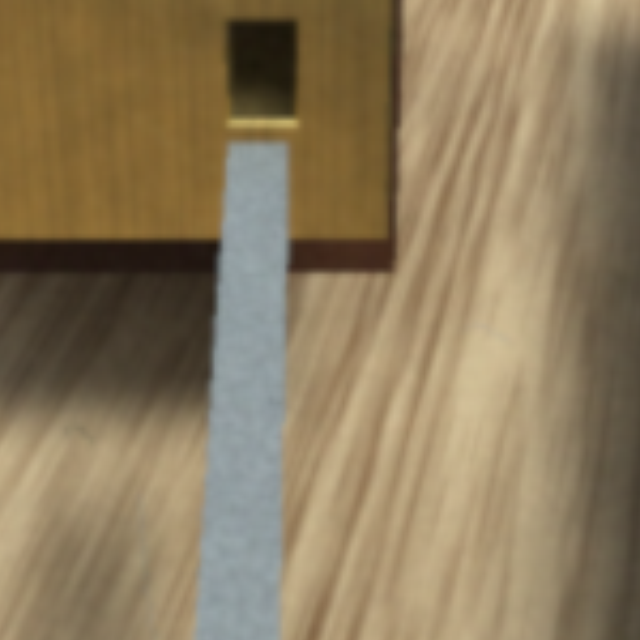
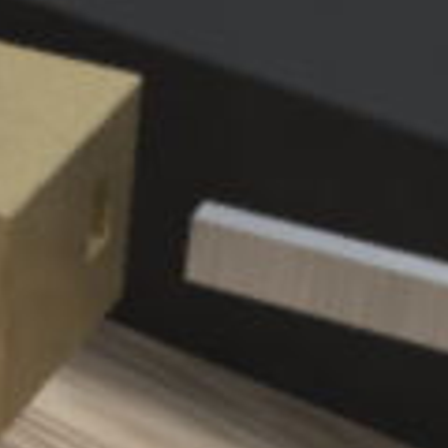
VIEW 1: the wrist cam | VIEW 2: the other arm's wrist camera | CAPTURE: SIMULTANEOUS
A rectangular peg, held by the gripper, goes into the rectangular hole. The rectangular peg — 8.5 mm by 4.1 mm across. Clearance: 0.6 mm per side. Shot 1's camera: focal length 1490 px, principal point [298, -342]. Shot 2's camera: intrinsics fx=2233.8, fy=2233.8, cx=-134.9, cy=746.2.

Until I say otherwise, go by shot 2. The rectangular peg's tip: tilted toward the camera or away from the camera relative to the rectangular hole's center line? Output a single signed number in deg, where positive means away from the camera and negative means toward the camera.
0

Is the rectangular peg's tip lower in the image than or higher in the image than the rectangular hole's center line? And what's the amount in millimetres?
lower, 0.3 mm

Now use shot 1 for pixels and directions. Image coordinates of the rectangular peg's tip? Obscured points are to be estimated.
[258, 189]

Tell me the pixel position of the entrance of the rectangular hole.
[262, 72]

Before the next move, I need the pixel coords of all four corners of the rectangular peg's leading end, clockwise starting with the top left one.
[228, 141], [286, 142], [287, 236], [230, 236]

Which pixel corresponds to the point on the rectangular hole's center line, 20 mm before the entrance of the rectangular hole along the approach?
[255, 267]

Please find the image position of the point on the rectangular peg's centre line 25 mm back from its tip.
[245, 515]

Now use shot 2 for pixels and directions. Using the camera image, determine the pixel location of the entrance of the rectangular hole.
[100, 213]

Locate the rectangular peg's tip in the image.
[195, 240]

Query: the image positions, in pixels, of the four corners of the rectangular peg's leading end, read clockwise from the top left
[205, 201], [197, 263], [185, 279], [192, 217]

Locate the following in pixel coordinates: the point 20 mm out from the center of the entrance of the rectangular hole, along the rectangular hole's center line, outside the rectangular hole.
[254, 253]

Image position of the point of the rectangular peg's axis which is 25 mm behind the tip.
[394, 293]

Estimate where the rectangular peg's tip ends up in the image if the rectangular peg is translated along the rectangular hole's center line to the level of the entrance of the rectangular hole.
[100, 216]

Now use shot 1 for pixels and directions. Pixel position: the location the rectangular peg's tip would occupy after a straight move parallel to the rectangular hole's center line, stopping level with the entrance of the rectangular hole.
[262, 76]

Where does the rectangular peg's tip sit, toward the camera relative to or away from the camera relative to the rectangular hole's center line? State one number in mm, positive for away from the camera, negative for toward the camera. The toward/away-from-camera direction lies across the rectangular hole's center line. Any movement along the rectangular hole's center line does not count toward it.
0.3

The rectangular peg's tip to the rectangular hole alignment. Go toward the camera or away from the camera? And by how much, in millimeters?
toward, 0.3 mm
